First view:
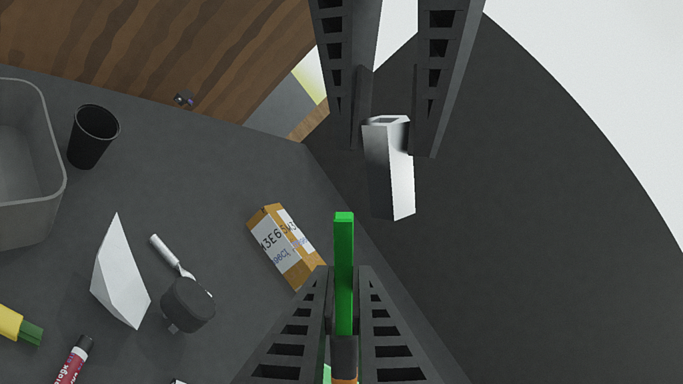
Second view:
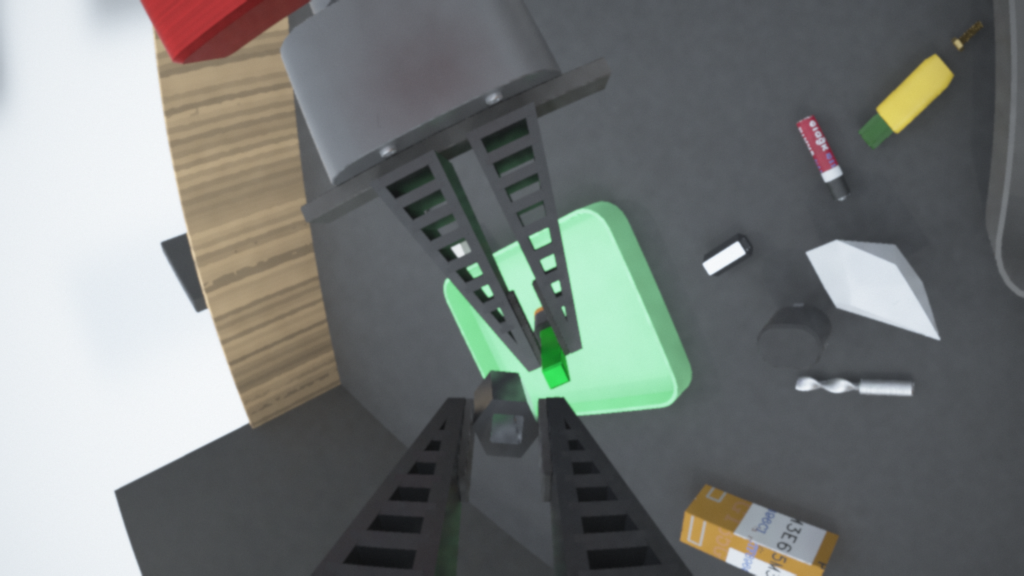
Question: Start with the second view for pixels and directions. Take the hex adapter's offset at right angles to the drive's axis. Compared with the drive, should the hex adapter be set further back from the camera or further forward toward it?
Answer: Further forward

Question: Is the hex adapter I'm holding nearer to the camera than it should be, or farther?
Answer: It's farther than it should be.

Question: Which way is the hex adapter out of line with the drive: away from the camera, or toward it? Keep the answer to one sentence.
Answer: It is out of line away from the camera.

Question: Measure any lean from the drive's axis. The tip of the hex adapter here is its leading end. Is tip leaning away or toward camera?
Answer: away

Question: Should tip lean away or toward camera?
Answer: toward

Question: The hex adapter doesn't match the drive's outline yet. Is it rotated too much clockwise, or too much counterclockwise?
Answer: It's rotated too much clockwise.

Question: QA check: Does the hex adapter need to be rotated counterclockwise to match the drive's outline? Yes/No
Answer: Yes

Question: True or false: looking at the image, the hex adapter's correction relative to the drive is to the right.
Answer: True

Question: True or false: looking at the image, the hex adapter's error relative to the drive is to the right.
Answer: False

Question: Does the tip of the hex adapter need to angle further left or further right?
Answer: Further right
